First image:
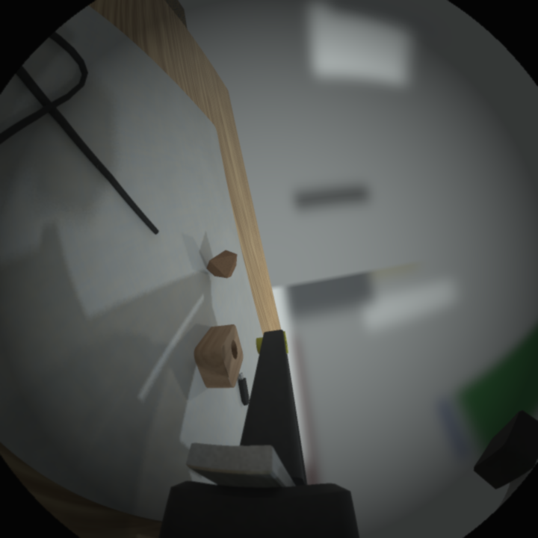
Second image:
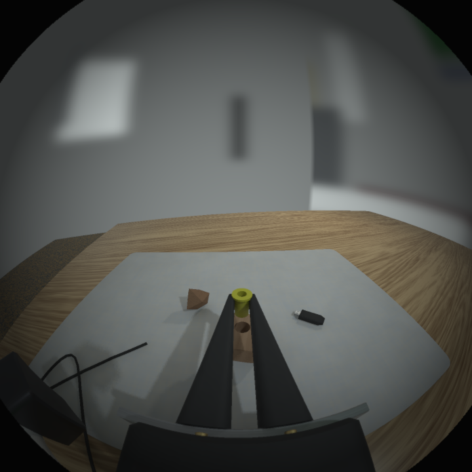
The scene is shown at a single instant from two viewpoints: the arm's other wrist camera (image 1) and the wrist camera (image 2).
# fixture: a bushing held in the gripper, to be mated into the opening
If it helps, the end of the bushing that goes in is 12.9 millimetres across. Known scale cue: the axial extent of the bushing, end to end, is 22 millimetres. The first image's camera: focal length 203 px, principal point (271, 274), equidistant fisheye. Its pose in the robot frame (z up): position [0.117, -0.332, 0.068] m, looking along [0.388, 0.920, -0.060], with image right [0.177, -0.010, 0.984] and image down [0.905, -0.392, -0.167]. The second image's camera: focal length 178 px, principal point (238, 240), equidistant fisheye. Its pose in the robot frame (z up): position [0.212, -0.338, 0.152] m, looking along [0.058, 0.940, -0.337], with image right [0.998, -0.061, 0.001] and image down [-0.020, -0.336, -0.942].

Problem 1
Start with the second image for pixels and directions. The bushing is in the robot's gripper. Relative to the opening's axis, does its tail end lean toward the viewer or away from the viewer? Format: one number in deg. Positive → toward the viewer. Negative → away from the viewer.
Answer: 0

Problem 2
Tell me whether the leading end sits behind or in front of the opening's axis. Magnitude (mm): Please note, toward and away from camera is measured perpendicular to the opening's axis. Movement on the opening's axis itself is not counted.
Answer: 0.4 mm behind
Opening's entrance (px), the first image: (234, 349)
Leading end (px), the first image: (257, 346)
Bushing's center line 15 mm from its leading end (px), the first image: (277, 343)
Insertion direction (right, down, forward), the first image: [-0.98, 0.17, 0.06]
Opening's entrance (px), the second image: (242, 327)
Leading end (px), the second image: (241, 313)
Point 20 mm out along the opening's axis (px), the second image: (242, 312)
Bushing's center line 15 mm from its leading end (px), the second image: (241, 300)
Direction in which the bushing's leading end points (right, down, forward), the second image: [0.00, 0.94, 0.34]
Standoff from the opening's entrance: 18.9 mm
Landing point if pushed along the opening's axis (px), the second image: (241, 326)
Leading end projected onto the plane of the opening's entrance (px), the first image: (234, 348)
